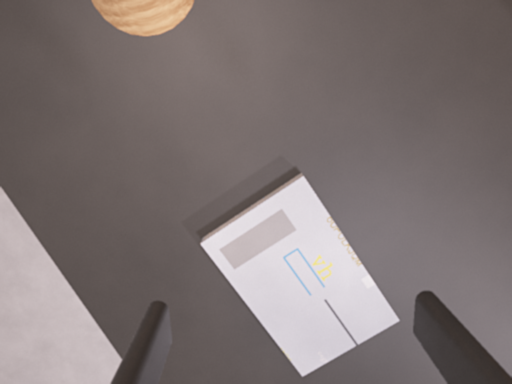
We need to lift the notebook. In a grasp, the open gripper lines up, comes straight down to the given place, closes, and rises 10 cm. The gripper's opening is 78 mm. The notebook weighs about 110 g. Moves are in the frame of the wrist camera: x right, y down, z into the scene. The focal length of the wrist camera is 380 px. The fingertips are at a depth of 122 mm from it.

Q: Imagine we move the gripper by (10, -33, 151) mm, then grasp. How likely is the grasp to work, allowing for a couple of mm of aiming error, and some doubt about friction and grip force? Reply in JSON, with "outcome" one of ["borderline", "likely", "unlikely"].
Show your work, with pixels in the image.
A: Open fingertips: (231, 205) and (339, 200)
Their height above the table: 7 mm
Way in: clear.
The fingers overlap it by 4 mm from their tips.
They meet a corner or a slope.
That's too steep for friction to hold.
Answer: {"outcome": "unlikely"}

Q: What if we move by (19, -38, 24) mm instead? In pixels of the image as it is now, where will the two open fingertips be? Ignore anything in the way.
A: (234, 202) and (436, 194)

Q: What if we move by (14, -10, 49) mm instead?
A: (226, 263) and (399, 256)

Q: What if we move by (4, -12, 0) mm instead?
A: (184, 285) and (426, 276)

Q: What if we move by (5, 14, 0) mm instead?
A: (186, 365) and (428, 356)
